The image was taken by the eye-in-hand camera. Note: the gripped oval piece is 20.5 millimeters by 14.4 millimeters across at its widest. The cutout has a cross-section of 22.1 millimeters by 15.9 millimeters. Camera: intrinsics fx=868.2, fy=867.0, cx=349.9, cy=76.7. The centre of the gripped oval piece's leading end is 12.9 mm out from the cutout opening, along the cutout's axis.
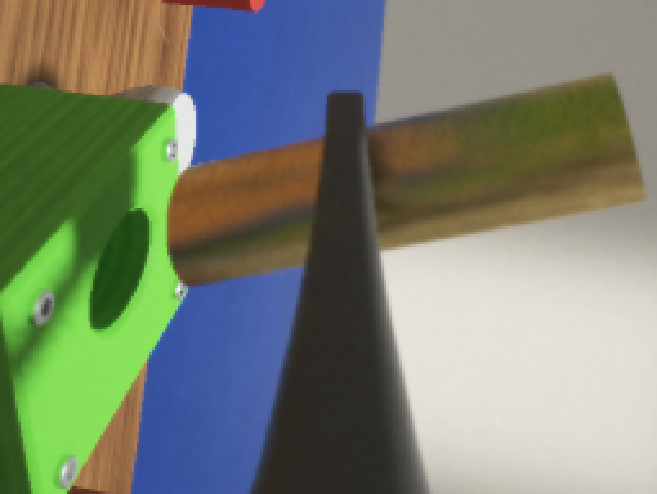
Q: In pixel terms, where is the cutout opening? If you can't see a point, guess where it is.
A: [126, 268]
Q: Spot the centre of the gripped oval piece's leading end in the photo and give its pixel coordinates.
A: [195, 224]
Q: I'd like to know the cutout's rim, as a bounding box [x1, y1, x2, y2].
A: [91, 209, 156, 332]
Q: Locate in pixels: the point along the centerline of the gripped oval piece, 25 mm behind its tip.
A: [366, 188]
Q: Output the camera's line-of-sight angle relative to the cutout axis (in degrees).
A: 67.5
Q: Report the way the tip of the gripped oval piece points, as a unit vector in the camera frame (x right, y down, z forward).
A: [-0.95, 0.23, 0.23]
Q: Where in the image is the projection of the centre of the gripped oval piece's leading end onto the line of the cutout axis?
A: [207, 281]
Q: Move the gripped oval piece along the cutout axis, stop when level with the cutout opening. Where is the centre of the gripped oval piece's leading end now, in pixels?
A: [108, 211]
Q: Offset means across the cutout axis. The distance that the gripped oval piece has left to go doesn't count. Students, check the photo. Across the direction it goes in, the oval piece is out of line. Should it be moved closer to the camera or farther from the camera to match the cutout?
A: Farther
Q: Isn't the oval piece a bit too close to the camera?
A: Yes
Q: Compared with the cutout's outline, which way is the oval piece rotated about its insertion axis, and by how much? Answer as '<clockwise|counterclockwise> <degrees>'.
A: counterclockwise 4.0
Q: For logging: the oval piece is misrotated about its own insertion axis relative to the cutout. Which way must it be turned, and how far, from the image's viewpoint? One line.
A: clockwise 4.0 degrees
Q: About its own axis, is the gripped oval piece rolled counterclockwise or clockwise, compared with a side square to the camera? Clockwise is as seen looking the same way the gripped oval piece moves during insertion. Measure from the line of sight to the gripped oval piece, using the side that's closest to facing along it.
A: Counterclockwise
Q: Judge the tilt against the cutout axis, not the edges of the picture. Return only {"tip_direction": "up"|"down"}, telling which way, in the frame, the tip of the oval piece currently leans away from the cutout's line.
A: {"tip_direction": "down"}
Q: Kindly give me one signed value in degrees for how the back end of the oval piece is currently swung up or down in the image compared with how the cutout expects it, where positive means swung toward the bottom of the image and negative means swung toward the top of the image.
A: -17.9°
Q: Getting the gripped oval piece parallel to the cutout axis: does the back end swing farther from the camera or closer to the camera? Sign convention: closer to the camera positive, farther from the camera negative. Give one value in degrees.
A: -8.4
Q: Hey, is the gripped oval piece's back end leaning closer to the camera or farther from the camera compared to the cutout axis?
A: Closer
